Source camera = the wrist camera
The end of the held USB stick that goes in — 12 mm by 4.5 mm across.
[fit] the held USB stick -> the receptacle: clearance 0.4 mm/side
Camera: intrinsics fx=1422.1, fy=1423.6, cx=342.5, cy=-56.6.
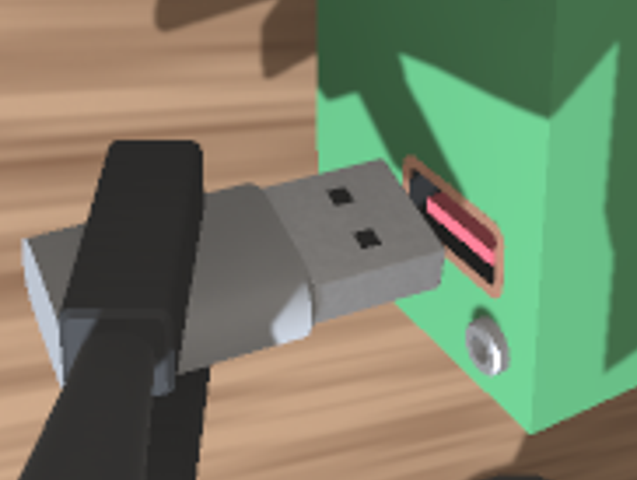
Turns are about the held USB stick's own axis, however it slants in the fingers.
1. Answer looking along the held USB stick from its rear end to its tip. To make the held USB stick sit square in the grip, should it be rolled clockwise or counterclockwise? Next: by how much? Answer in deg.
Counterclockwise, 11 deg

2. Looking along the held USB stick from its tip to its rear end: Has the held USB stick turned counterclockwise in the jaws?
Yes

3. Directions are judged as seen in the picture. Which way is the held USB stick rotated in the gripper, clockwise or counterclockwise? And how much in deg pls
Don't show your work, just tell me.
Clockwise, 11 deg

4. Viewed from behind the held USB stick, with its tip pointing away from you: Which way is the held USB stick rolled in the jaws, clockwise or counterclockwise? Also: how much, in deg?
Clockwise, 11 deg
